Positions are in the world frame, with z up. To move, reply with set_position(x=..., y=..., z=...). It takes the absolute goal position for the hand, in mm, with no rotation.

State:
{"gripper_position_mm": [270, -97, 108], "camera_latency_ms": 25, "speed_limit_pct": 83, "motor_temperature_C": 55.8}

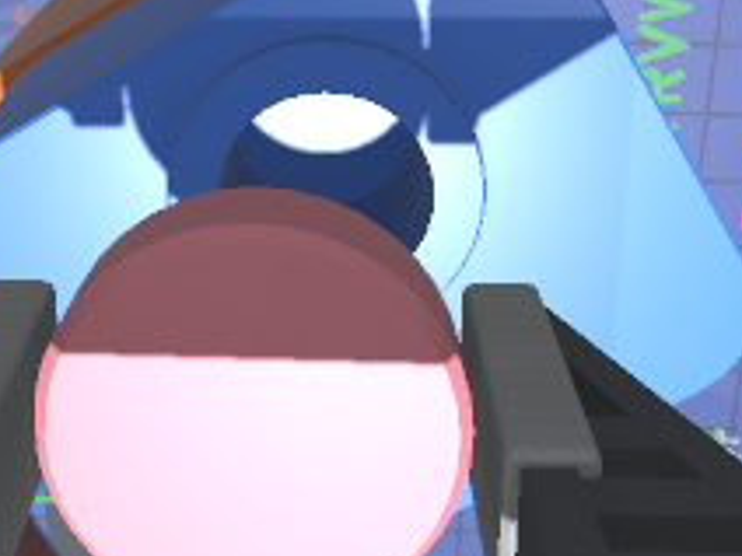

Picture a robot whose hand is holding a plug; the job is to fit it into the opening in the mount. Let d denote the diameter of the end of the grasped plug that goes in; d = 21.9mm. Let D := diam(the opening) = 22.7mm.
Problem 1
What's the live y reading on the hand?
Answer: -97
